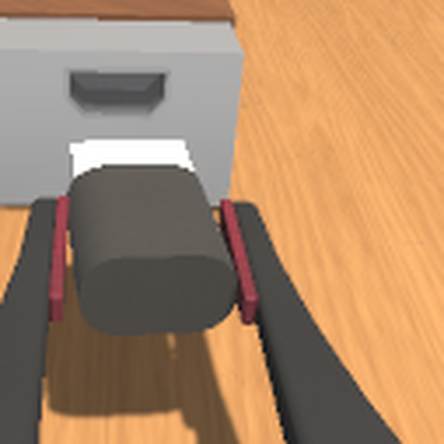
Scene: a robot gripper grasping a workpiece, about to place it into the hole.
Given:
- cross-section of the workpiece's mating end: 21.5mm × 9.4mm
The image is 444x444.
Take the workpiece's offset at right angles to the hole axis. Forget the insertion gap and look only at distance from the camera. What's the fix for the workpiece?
Move it away from the camera.

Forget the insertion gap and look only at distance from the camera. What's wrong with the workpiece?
Too close to the camera.

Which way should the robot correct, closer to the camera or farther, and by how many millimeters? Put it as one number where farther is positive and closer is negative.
+1 mm

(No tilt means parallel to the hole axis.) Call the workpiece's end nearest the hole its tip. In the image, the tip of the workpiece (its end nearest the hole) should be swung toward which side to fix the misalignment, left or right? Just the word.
right

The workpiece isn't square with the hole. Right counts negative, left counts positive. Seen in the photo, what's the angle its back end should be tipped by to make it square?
4°
